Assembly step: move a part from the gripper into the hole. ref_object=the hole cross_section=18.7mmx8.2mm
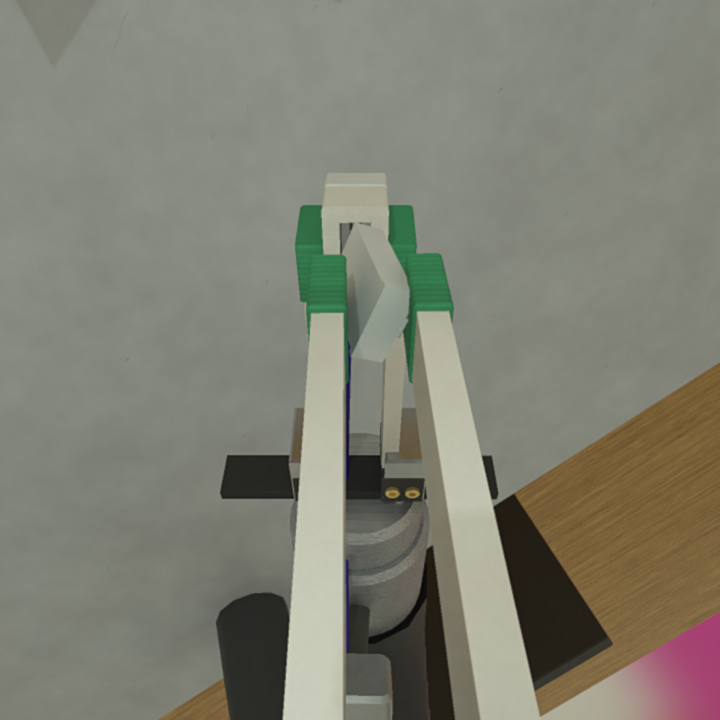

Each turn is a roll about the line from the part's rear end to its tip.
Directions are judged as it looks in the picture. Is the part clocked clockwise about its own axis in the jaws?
Yes

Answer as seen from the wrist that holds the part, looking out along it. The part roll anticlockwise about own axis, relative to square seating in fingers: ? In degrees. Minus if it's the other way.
-23

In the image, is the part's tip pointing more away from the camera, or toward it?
Away
